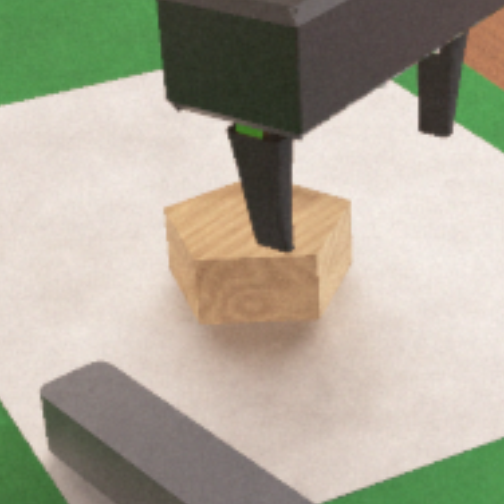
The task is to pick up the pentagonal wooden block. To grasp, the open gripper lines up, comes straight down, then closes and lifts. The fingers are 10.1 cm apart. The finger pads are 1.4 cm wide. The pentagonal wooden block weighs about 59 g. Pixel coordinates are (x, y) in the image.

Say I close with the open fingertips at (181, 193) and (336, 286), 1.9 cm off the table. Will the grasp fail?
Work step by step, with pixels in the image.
Way in: clear.
The fingers overlap it by 0.9 cm from their tips.
Width at the pads: 6.9 cm
Once gripped, the pads press on it head-on.
Weight: about 59 g
Center of mass: (258, 249), 0.3 cm horizontally from the middle of where it's gripped
The pads can hold that.
Answer: No.
